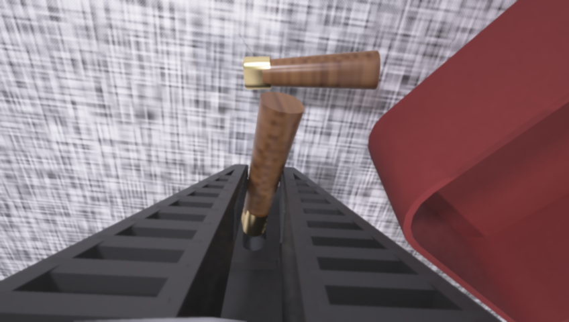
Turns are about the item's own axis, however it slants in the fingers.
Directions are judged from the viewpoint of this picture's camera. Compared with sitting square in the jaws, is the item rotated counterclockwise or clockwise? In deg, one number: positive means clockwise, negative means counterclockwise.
-12
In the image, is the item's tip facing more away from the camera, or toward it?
away
